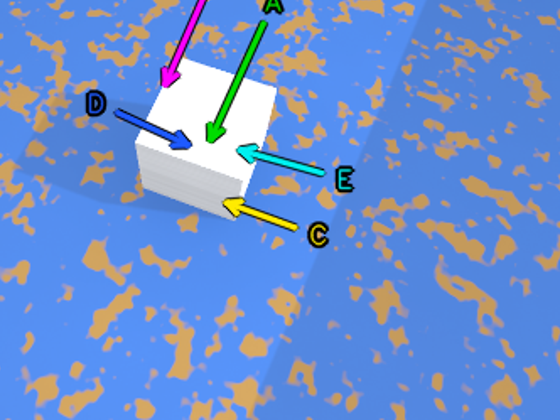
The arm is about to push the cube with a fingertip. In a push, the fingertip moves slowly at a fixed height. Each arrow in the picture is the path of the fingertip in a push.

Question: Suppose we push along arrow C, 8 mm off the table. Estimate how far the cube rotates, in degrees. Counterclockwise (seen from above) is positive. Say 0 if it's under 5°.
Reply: -30

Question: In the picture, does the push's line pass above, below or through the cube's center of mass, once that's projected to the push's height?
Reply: Below it

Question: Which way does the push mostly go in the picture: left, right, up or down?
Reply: left
